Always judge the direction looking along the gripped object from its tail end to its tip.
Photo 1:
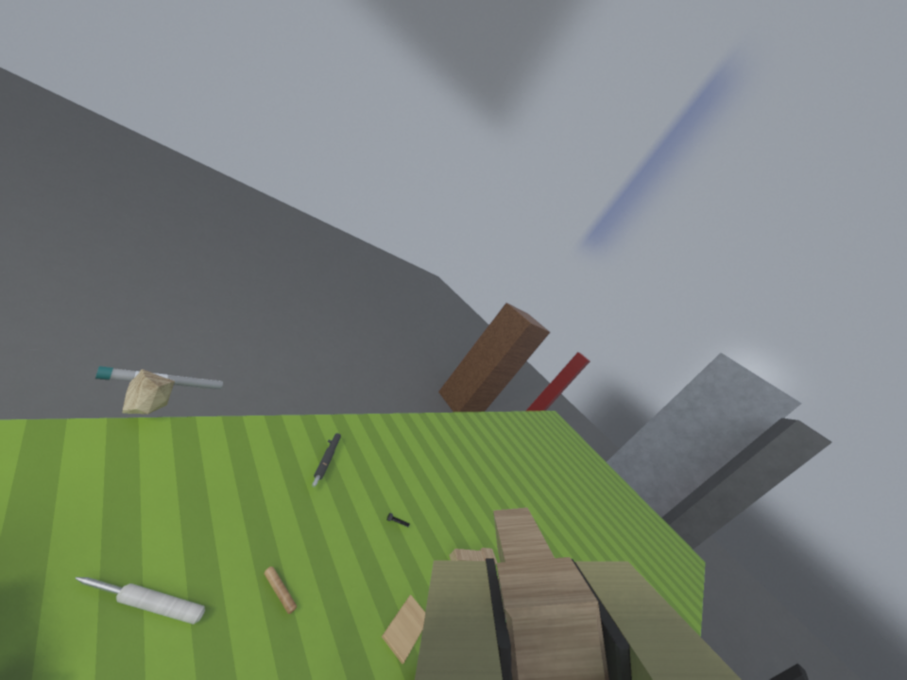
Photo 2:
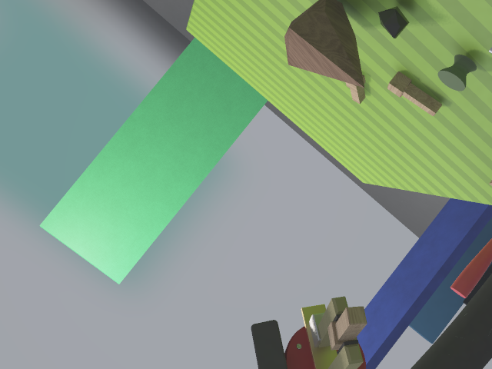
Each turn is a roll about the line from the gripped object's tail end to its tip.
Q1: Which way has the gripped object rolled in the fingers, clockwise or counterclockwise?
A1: counterclockwise

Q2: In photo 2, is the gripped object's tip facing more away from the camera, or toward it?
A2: toward

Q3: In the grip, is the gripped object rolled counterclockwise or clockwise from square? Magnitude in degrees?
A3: counterclockwise, 5°
